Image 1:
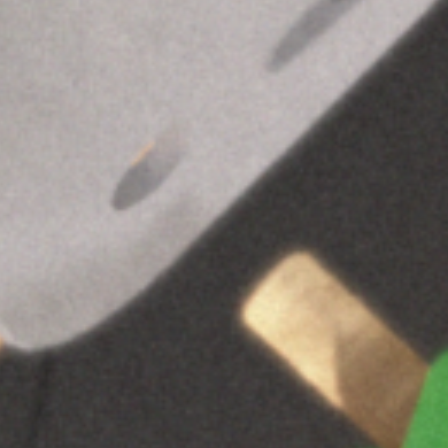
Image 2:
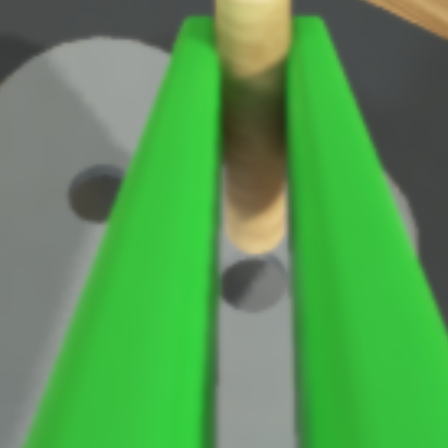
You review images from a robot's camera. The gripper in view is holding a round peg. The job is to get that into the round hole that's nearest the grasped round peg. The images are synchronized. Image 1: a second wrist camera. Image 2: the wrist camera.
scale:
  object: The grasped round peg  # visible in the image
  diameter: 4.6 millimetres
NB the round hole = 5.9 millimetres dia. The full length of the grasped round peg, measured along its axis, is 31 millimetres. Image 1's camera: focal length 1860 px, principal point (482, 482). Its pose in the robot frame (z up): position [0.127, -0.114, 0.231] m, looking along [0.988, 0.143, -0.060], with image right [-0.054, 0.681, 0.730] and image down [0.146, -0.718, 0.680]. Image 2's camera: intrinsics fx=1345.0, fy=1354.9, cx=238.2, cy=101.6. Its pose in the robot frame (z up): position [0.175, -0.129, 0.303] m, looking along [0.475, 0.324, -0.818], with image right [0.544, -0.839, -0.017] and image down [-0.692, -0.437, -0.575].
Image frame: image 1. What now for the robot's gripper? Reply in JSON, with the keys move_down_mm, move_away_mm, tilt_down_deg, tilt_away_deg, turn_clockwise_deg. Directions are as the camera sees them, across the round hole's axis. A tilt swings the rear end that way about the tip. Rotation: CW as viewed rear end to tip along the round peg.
{"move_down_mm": -0.3, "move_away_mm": -0.1, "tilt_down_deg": 0, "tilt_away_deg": 0, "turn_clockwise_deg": 0}
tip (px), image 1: (272, 283)
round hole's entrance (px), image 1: (154, 166)
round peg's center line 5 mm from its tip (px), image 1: (344, 350)
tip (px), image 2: (255, 229)
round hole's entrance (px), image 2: (252, 280)
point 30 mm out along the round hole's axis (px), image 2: (248, 62)
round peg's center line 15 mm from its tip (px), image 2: (253, 120)
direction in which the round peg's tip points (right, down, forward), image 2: [0.02, 0.57, 0.82]
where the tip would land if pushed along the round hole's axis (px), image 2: (255, 280)
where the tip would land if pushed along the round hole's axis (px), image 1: (151, 170)
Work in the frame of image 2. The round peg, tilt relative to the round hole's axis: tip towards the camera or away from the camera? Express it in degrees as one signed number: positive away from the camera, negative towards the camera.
0
